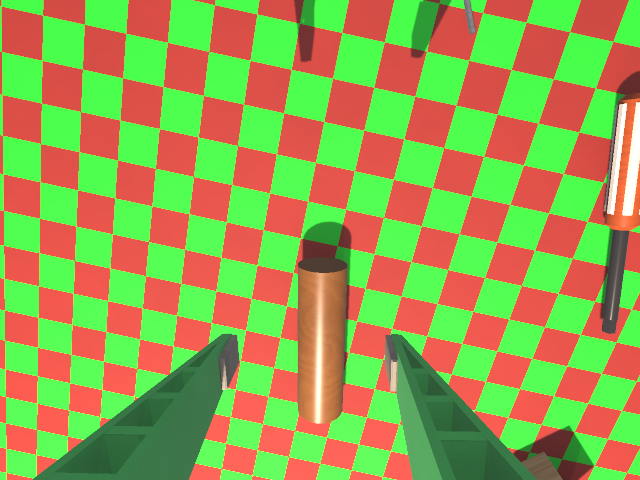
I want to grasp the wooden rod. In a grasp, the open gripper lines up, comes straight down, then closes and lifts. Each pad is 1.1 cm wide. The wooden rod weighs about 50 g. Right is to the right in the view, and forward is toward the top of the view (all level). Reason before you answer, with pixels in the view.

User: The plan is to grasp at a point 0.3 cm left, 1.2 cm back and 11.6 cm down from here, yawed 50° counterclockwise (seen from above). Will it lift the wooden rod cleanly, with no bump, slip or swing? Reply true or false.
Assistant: Open fingertips: (295, 295) and (343, 239)
Their height above the table: 1.5 cm
Way in: a finger hits the wooden rod at (300, 305).
Answer: false
